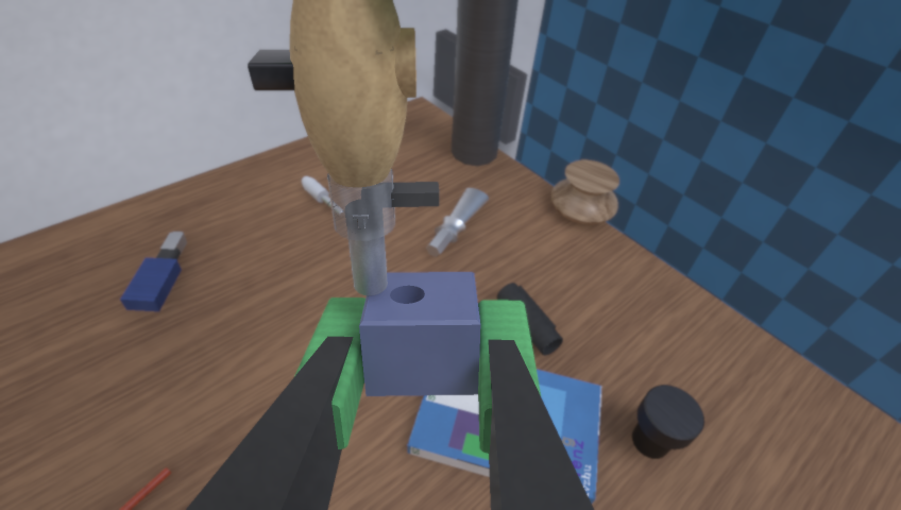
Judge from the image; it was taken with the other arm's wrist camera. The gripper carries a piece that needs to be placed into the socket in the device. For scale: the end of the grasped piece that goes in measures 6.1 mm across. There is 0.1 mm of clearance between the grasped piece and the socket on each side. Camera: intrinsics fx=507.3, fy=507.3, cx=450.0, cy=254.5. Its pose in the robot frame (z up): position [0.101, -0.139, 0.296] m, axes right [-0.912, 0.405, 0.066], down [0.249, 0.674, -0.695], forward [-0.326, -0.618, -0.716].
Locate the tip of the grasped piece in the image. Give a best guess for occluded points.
(370, 285)
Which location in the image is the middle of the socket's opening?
(407, 294)
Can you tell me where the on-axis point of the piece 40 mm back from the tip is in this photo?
(349, 59)
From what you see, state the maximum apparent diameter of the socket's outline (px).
35 px
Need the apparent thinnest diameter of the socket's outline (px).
18 px
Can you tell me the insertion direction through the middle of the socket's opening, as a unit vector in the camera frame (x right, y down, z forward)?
[0.00, 0.89, 0.46]
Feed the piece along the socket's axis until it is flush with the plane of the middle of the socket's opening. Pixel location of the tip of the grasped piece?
(371, 291)
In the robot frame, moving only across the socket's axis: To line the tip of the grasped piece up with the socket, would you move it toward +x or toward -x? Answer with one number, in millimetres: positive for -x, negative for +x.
5.7
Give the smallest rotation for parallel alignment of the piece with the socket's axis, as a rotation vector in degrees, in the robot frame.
[9, -3, 0]
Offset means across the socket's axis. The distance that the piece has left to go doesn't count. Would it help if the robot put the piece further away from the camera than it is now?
No
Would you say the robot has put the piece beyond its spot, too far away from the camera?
Yes
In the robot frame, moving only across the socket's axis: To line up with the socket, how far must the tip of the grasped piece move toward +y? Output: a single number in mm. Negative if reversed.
3.5
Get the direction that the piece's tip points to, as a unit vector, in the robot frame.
[0.02, 0.17, -0.99]
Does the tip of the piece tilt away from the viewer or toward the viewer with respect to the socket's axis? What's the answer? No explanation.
away
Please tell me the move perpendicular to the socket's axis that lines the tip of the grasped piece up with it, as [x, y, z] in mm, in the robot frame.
[-5.7, 3.5, 0.7]
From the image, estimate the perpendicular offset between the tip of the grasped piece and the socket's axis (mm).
6.8 mm
